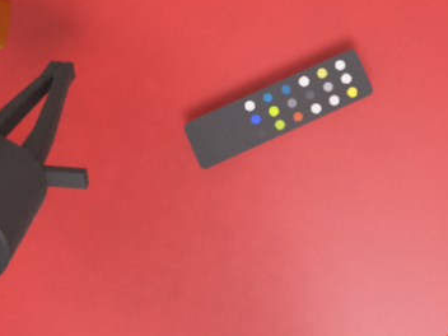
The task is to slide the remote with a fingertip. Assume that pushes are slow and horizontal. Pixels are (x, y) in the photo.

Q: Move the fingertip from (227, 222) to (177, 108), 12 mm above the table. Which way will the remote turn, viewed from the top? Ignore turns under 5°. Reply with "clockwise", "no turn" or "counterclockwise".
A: clockwise
